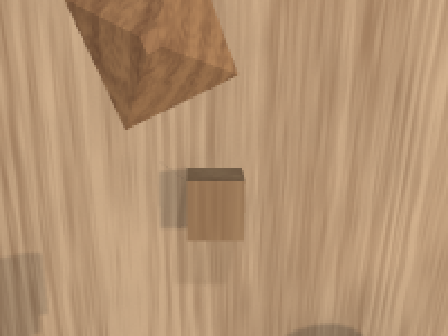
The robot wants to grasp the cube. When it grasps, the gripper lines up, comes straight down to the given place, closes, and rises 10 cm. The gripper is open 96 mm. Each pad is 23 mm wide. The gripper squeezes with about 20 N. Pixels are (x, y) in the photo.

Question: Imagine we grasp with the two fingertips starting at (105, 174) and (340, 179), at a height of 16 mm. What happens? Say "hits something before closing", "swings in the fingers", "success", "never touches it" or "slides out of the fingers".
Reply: success
